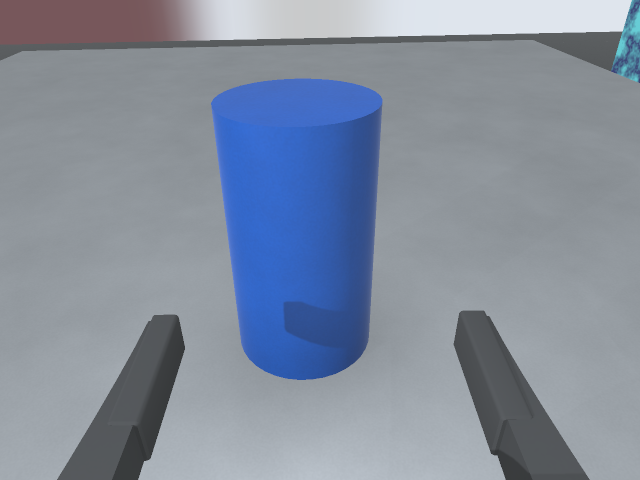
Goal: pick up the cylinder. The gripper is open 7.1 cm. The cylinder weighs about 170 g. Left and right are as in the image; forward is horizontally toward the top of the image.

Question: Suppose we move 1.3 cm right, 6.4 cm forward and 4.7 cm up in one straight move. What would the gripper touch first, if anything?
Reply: The cylinder
